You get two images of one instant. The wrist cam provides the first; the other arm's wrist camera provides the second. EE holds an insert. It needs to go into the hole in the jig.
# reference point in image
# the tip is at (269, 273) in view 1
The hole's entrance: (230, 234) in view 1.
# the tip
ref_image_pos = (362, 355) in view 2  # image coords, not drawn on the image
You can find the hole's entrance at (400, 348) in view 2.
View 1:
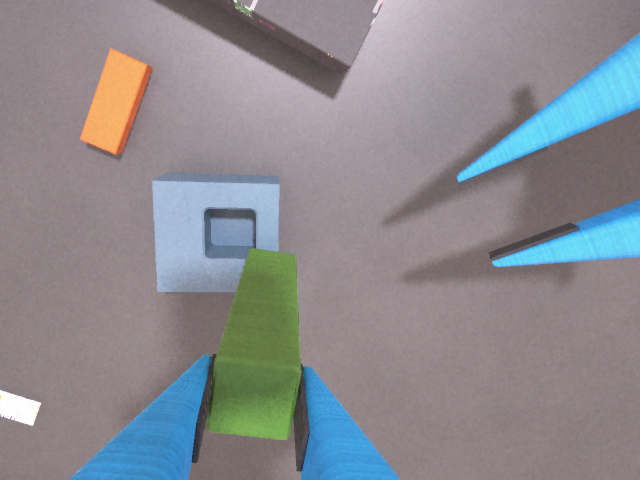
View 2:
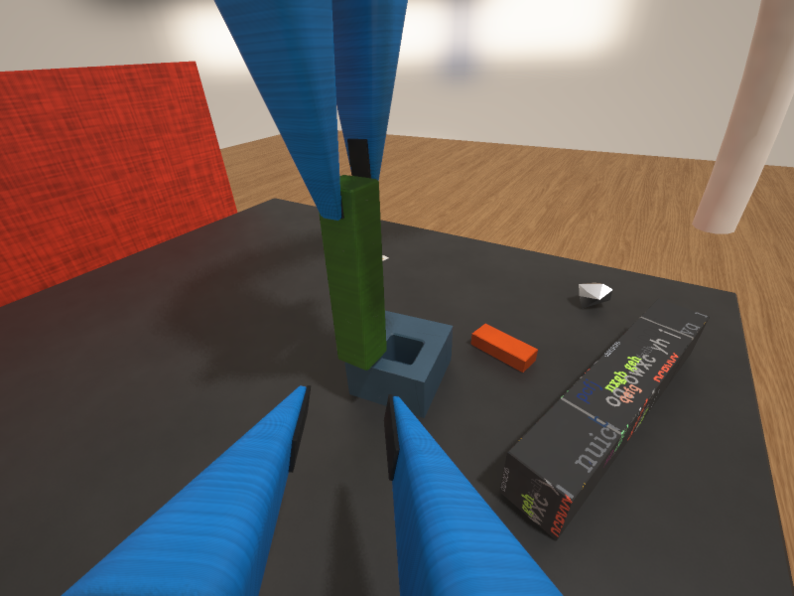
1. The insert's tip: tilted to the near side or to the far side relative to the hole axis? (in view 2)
Near side
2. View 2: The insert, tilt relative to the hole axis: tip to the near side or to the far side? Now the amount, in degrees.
Near side, 1.9°
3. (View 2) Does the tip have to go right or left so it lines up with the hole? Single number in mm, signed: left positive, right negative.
-24.2
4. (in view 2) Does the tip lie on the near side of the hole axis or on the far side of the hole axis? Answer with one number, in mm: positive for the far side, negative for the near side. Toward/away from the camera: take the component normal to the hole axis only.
-8.3
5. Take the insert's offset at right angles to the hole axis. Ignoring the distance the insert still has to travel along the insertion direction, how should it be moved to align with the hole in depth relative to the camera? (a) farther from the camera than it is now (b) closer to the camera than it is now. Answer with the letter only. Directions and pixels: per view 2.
a
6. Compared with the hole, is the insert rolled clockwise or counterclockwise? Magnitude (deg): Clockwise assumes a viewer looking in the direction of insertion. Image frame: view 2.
Clockwise, 7.5°
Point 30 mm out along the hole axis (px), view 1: (224, 252)
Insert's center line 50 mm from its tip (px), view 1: (264, 315)
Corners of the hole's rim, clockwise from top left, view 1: (203, 209), (256, 210), (255, 259), (204, 258)
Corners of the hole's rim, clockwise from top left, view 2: (391, 332), (424, 341), (411, 364), (375, 355)
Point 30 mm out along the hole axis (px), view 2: (399, 310)
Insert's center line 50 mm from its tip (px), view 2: (356, 284)
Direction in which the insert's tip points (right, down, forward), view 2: [0.02, 0.85, 0.52]
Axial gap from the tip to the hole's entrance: 3.9 mm
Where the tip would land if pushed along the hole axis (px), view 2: (363, 359)
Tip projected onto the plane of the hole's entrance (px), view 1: (269, 270)
